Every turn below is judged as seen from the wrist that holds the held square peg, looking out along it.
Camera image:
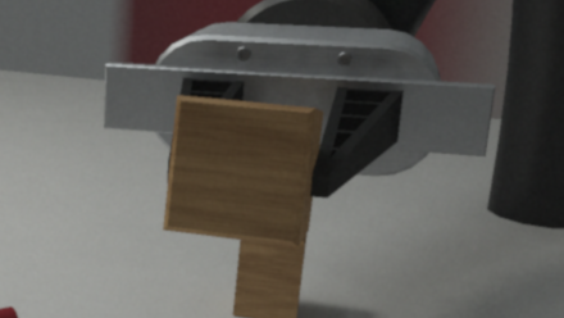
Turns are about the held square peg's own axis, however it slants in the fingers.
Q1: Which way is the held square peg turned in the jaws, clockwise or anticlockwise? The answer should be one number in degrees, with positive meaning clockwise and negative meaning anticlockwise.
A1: -2

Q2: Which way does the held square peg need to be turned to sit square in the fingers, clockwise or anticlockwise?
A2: clockwise
